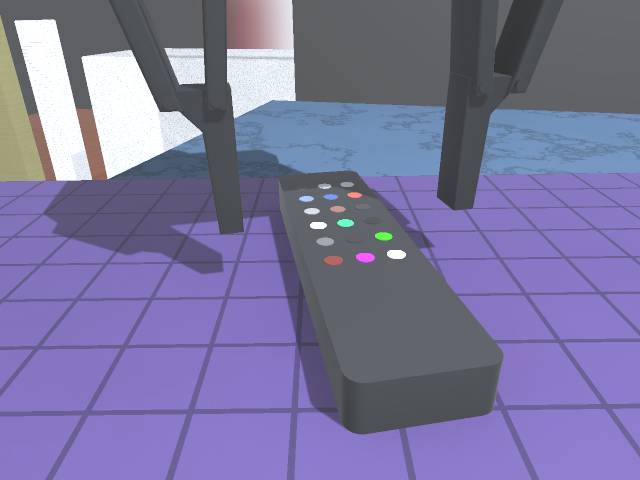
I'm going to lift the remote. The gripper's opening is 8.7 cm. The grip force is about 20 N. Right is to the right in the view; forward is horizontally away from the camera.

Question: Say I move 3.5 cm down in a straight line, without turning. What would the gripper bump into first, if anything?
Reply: The table
